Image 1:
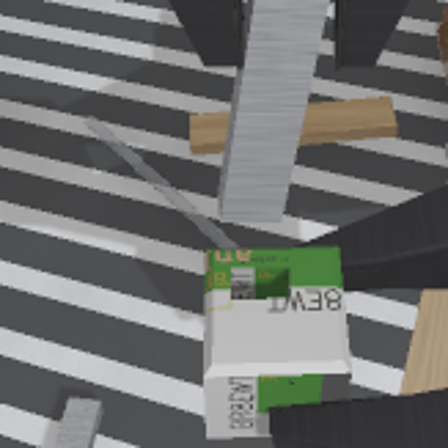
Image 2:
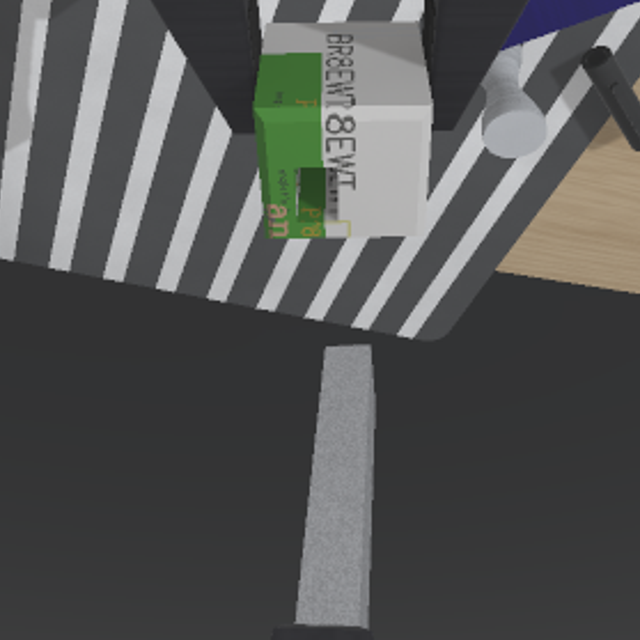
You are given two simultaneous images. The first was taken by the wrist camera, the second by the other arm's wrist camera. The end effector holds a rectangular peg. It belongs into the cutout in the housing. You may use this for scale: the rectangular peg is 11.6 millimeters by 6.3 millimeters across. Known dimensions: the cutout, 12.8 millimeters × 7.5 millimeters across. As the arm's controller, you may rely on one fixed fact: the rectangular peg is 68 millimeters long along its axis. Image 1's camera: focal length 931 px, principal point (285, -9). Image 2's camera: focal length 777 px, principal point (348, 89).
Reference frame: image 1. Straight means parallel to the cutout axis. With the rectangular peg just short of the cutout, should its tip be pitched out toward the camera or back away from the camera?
Back away from the camera
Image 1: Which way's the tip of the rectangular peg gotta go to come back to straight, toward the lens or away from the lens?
Away
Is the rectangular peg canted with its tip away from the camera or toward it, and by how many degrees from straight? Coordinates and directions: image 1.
Tip toward the camera, 4°
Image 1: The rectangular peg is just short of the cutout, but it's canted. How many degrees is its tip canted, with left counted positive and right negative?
+6°
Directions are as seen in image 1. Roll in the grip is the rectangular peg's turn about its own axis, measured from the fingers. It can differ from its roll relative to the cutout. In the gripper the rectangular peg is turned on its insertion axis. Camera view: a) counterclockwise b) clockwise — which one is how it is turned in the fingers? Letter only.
a
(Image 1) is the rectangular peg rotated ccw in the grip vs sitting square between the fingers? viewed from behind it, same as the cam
yes
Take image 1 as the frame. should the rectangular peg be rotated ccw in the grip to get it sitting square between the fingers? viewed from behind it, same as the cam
no
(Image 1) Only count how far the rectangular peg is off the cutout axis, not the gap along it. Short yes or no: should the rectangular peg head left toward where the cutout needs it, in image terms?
No
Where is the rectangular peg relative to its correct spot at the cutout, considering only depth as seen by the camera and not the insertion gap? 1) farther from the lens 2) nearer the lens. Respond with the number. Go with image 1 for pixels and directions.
2
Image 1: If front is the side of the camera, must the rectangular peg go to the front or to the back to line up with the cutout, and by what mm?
To the back, 5.6 mm.
